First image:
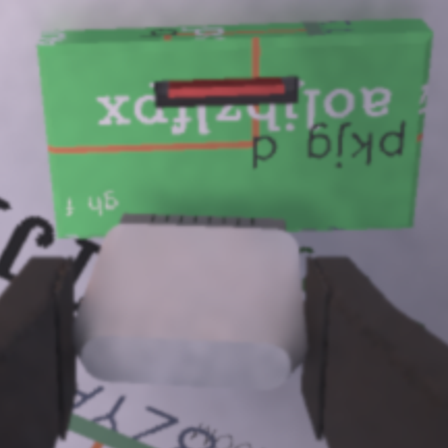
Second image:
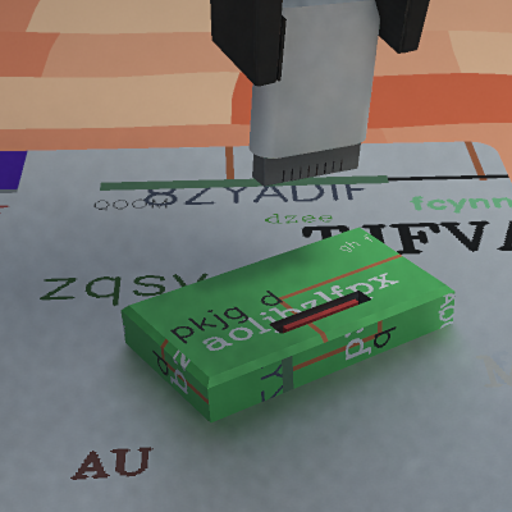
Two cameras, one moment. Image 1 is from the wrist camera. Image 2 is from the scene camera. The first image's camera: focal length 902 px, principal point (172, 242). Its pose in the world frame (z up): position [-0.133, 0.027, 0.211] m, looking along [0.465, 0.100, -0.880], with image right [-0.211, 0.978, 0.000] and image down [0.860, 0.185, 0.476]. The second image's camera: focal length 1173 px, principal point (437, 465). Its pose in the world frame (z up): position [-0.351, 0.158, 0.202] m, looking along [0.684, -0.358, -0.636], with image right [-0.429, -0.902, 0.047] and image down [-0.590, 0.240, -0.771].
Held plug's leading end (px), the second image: (306, 172)
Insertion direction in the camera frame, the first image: [0.00, -0.48, 0.88]
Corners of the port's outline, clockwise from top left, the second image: (268, 324), (359, 290), (372, 299), (281, 334)
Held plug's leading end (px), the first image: (202, 230)
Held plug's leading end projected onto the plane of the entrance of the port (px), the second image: (308, 281)

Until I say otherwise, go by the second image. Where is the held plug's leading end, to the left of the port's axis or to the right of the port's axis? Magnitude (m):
Left, 0.004 m
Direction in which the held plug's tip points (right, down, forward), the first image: [0.09, -0.42, 0.91]
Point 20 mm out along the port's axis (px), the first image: (231, 124)

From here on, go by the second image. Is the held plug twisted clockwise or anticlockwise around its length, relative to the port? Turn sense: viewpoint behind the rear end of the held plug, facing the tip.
Clockwise
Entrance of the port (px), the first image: (226, 92)
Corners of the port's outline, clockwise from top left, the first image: (153, 80), (299, 75), (298, 103), (154, 108)
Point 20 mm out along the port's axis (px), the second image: (320, 252)
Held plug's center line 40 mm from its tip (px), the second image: (318, 35)
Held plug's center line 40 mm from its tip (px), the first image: (189, 330)
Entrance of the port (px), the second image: (321, 311)
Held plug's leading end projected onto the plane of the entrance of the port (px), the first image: (198, 158)

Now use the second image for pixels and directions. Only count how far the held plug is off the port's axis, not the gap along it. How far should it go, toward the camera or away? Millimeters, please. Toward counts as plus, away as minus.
+17 mm

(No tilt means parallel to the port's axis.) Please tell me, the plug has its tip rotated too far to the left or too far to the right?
Too far to the left.

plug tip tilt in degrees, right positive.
-6.1
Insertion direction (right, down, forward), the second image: [-0.05, 0.77, 0.64]
